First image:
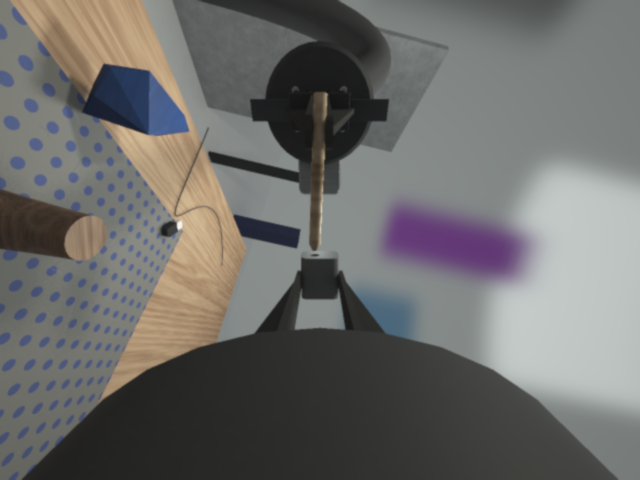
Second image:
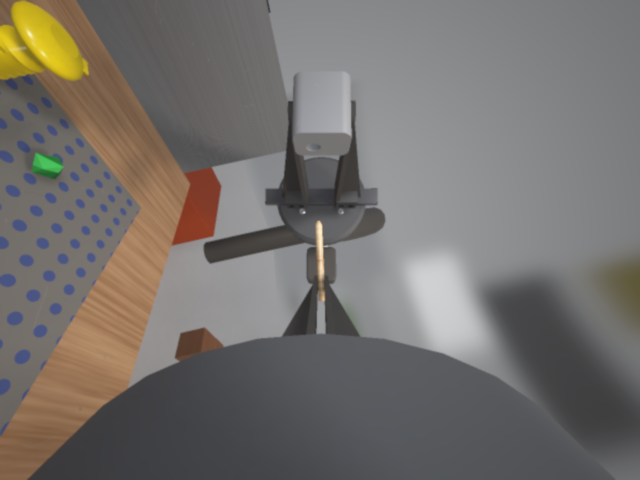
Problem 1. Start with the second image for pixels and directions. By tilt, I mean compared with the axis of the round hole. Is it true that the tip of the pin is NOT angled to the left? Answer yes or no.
no
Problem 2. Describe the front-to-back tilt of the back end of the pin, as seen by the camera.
Leaning away from the camera
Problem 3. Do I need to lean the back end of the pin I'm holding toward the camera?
Yes.
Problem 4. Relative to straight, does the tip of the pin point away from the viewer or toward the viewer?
toward
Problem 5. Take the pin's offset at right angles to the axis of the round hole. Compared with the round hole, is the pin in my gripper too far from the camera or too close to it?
It's too far from the camera.
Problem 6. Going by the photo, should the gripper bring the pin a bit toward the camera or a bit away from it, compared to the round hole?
A bit toward the camera, 59 mm.
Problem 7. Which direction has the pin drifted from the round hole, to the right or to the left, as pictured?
It has drifted to the right.
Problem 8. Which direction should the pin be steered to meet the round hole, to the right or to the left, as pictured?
It should be steered to the left.
